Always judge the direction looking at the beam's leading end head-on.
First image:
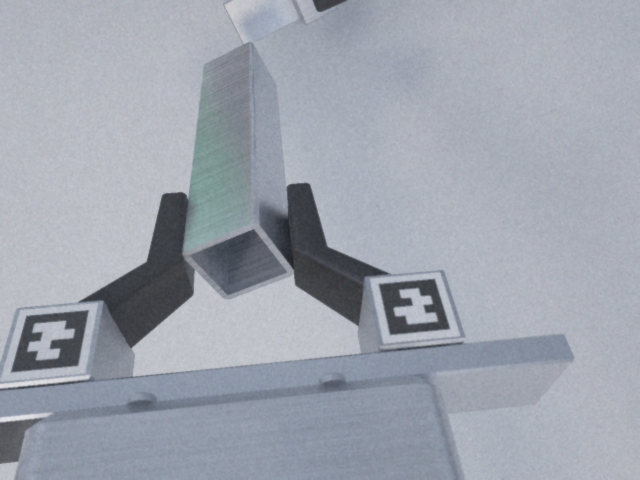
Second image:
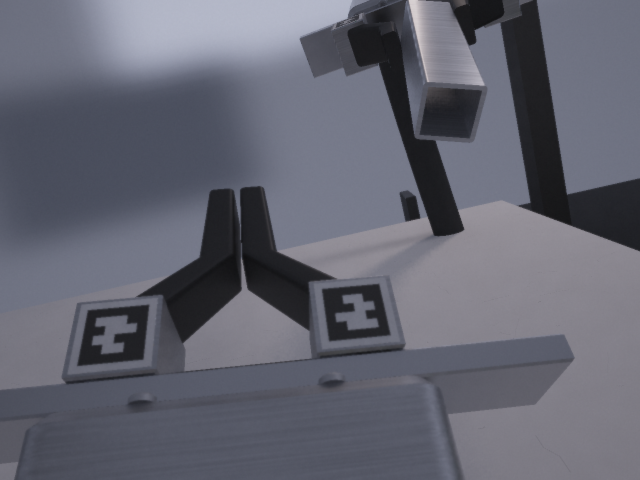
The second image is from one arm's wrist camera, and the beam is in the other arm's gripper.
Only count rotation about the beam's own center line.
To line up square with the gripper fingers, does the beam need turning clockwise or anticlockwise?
Anticlockwise
